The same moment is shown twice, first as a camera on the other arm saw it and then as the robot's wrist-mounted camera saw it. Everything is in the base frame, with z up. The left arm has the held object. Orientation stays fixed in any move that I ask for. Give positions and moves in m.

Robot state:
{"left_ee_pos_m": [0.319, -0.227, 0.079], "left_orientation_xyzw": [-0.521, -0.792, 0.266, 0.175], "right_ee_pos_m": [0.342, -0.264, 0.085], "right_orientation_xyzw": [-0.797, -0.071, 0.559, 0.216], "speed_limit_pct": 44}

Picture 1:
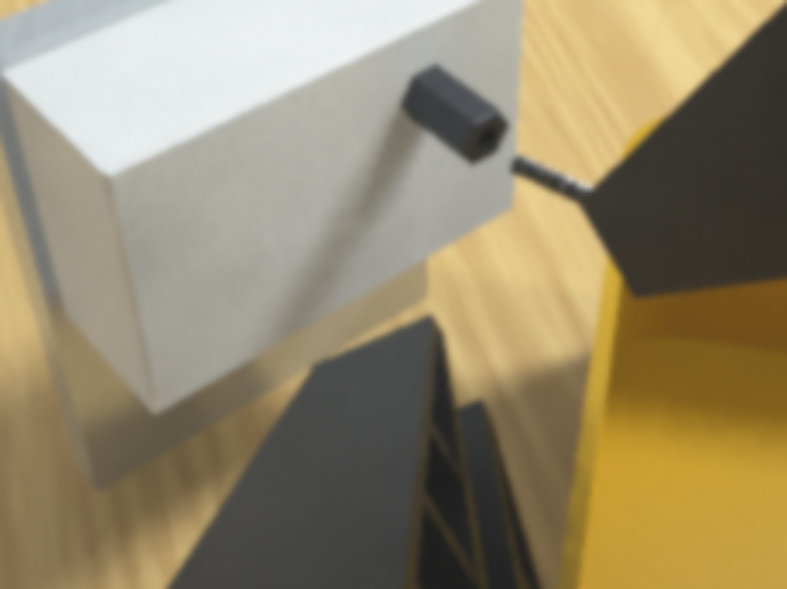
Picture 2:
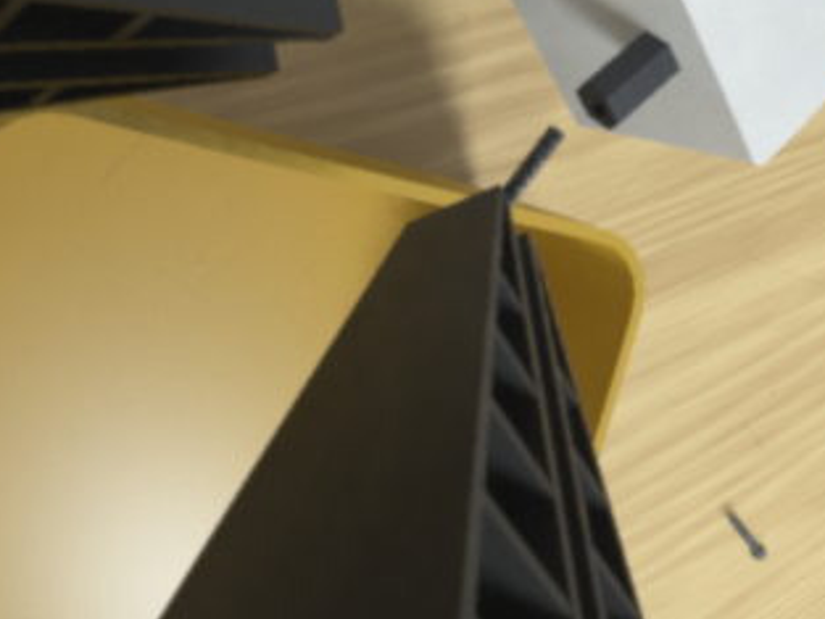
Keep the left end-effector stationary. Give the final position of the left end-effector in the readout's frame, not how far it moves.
[0.319, -0.227, 0.079]
